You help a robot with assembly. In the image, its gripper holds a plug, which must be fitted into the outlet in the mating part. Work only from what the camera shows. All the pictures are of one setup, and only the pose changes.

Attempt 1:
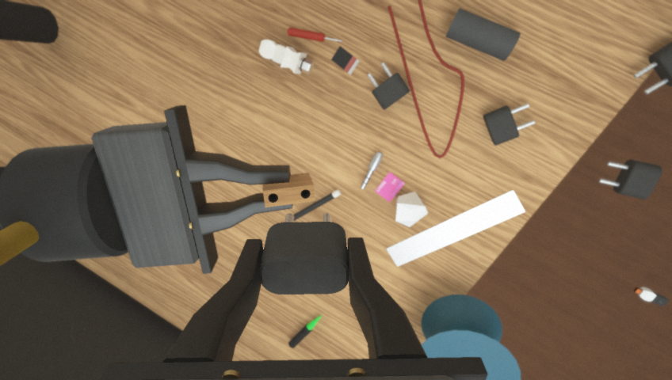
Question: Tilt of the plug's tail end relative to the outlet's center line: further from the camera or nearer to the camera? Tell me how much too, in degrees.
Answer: 9° further
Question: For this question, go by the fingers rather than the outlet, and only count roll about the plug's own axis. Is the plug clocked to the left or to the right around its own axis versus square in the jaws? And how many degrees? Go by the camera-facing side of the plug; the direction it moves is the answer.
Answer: 0°
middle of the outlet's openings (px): (289, 196)

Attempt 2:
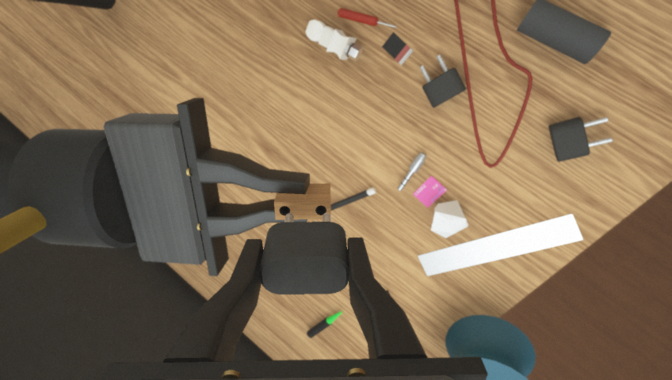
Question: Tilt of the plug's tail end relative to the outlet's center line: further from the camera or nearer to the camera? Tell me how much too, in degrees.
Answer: 7° further
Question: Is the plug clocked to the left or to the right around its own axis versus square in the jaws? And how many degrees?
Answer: 0°
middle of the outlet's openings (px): (302, 210)

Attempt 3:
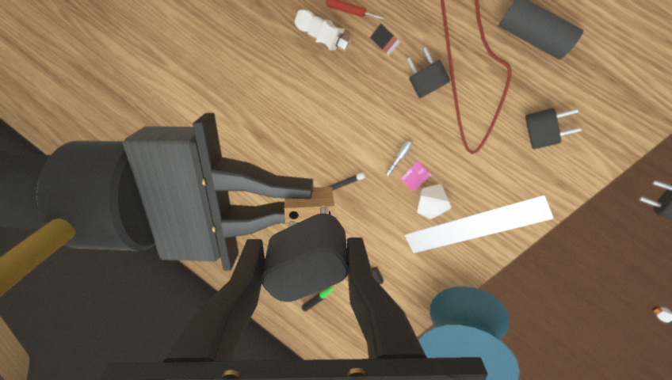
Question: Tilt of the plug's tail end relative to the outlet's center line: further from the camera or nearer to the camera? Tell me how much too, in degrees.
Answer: 2° further
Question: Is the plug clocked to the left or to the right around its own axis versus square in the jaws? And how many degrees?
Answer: 29° left
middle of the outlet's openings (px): (309, 214)

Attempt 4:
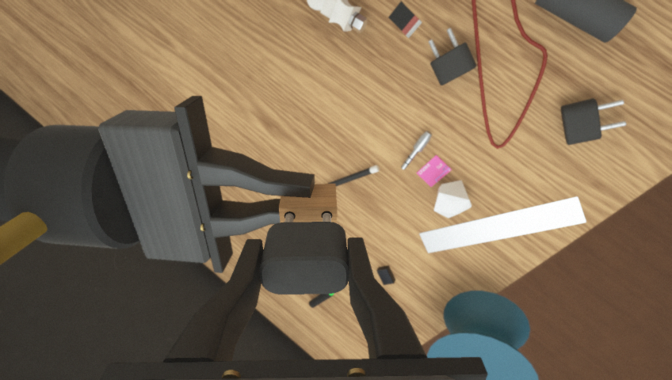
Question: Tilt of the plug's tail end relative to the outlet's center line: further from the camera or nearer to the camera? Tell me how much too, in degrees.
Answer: 0°
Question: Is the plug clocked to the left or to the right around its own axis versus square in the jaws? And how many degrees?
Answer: 0°
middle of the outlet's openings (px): (308, 215)

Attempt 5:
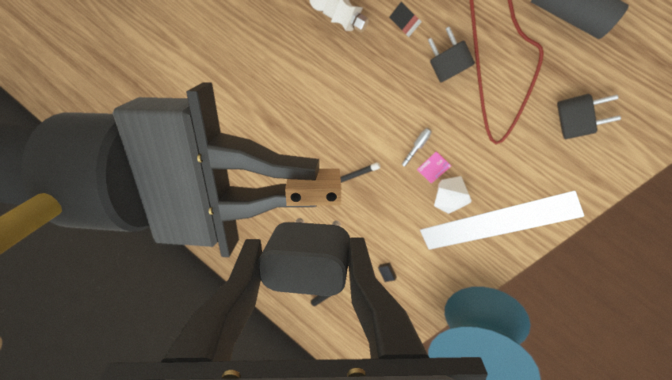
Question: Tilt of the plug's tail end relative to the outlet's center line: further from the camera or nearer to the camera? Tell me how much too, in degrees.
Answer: 5° nearer
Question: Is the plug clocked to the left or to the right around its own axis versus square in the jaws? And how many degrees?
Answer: 0°
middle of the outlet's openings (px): (313, 197)

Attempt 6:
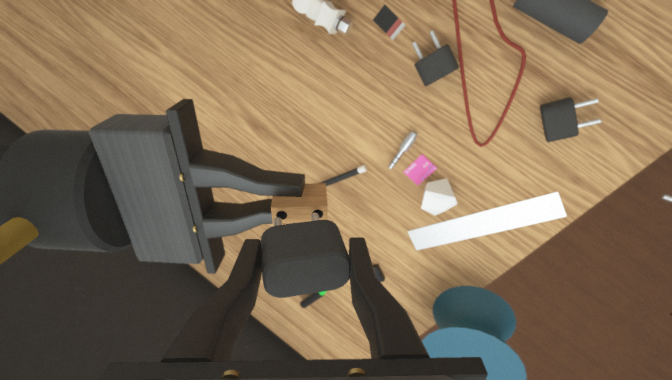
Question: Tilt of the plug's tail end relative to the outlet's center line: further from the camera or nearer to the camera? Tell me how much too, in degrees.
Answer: 2° nearer
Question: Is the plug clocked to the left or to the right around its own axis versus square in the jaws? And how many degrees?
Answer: 1° left
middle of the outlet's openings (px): (299, 214)

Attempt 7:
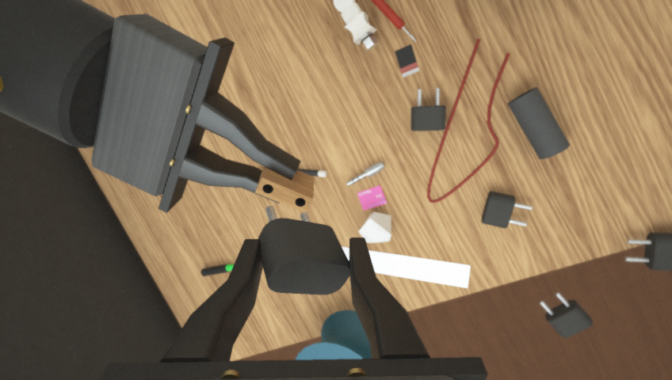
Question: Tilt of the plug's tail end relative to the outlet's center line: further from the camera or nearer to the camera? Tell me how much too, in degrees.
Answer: 2° further
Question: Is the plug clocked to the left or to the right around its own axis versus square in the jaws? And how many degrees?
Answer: 28° right
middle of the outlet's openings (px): (284, 195)

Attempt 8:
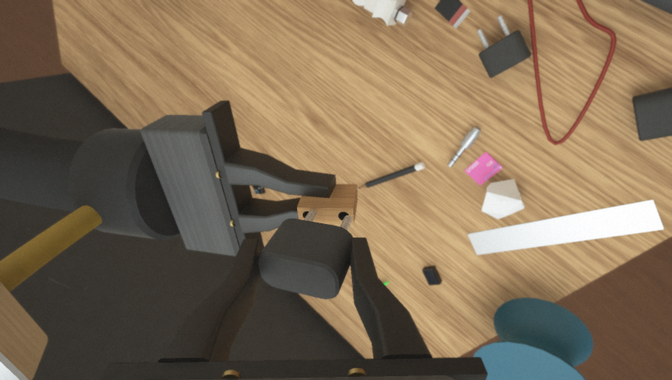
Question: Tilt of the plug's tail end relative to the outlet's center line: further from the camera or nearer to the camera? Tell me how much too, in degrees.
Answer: 4° further
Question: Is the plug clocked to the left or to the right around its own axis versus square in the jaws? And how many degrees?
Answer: 3° left
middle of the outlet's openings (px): (325, 215)
